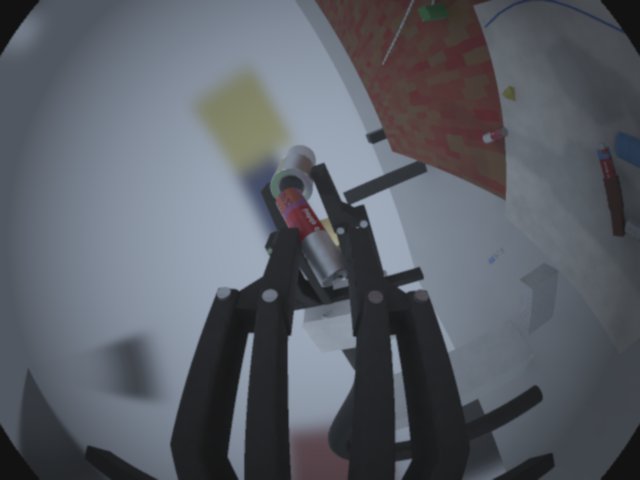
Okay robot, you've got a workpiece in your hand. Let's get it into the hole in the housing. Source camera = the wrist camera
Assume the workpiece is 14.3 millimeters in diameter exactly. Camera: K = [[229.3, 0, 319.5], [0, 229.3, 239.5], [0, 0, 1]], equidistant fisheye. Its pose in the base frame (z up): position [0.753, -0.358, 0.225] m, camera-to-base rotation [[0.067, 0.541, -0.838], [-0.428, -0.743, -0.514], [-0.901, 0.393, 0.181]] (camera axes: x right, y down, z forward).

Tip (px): (288, 197)
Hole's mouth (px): (291, 188)
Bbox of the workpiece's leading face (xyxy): [275, 187, 300, 208]
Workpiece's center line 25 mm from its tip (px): (309, 233)
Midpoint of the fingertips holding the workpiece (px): (323, 242)
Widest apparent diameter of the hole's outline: 26 px
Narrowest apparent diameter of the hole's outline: 23 px
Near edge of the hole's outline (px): (294, 176)
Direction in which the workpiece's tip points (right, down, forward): [-0.47, -0.75, 0.47]
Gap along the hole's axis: 12 mm
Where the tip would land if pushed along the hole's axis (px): (291, 188)

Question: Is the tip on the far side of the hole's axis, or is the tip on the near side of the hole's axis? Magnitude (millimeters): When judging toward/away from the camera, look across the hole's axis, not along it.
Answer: 0 mm

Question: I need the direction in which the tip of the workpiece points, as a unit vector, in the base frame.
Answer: [-0.83, 0.52, 0.21]

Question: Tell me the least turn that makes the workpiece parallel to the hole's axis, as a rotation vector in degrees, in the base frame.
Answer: [-4, -19, 29]

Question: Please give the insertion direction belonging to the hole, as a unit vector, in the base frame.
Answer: [-0.99, 0.05, -0.12]

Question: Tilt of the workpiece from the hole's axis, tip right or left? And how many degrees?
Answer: Left, 33.4°

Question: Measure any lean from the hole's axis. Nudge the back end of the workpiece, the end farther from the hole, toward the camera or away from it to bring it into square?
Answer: Toward the camera

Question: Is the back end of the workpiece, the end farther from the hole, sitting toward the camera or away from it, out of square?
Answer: Away from it
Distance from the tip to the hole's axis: 0 mm
